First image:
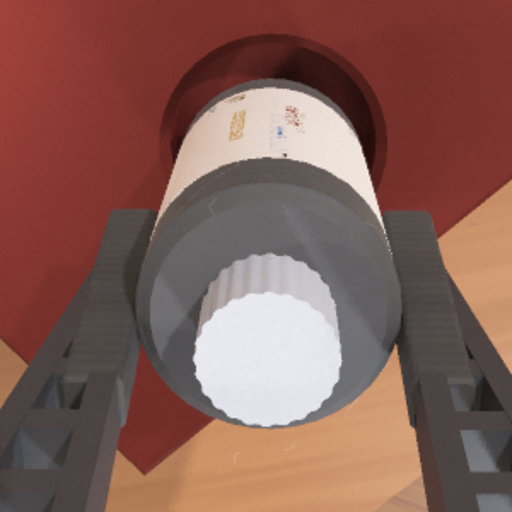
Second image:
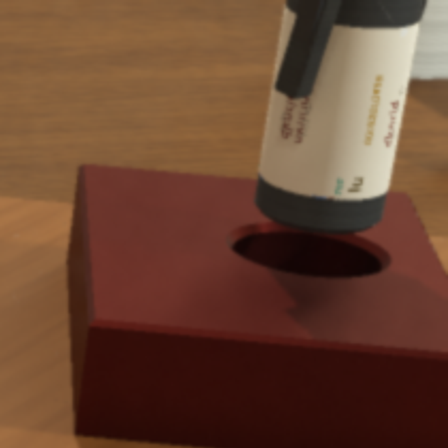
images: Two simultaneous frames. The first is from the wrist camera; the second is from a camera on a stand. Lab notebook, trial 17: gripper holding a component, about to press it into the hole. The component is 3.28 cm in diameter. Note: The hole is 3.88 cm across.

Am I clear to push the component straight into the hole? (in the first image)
Yes. It's lined up and straight, so guide it straight in.
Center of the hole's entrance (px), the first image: (273, 147)
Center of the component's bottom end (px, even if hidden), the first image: (271, 166)
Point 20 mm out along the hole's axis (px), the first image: (273, 178)
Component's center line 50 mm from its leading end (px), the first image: (269, 267)
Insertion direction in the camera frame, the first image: [0.00, -0.30, 0.95]
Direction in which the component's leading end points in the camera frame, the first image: [0.00, -0.30, 0.96]
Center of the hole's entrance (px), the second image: (308, 249)
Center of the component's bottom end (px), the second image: (316, 215)
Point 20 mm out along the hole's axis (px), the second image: (321, 175)
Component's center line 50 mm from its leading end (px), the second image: (349, 25)
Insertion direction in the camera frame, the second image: [-0.06, 0.90, 0.44]
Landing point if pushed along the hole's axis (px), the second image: (310, 250)
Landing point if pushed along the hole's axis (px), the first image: (271, 152)
